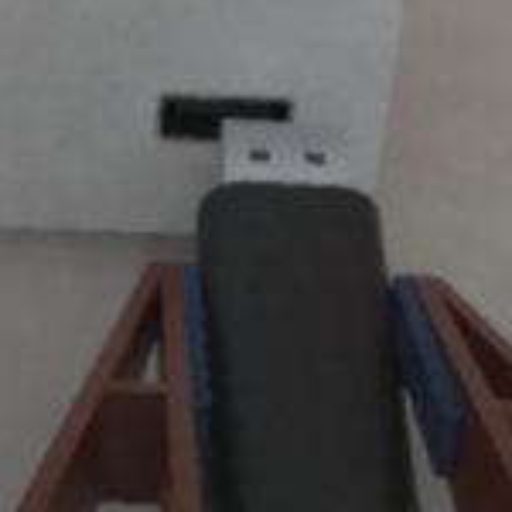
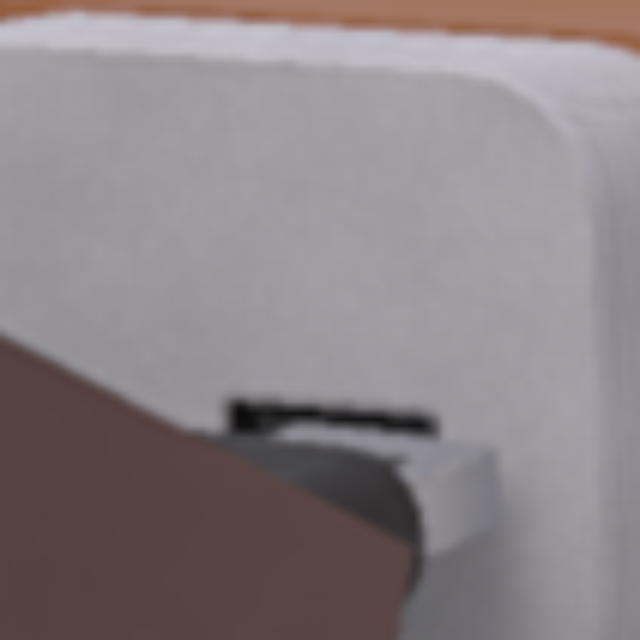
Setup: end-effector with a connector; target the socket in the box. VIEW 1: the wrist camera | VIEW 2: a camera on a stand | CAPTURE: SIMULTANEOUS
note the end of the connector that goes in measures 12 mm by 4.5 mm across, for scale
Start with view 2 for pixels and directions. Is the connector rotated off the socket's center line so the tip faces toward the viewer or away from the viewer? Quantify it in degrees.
0 degrees
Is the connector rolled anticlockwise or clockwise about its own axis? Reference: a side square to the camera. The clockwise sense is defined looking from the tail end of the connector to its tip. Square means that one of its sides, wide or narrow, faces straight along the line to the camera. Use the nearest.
clockwise
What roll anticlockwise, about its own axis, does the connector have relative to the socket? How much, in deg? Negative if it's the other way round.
-1
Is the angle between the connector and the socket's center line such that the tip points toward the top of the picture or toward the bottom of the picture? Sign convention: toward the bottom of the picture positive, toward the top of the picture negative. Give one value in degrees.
0
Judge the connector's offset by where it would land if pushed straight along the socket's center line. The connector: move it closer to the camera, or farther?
Farther
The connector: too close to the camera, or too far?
Too close
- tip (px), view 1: x=281, y=139
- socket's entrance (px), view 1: x=224, y=119
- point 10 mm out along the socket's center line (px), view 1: x=226, y=182
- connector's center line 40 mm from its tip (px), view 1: x=303, y=443
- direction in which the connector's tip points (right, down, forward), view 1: [0.00, -0.65, 0.76]
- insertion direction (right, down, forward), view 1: [0.00, -0.65, 0.76]
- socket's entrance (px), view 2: x=330, y=451
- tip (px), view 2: x=400, y=475
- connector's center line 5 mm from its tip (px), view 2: x=352, y=494
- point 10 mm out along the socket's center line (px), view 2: x=230, y=489
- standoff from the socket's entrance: 2.5 mm
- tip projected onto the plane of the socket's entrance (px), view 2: x=423, y=465
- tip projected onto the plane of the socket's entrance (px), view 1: x=280, y=124
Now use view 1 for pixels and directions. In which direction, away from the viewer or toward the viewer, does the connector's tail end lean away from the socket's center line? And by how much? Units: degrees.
0 degrees
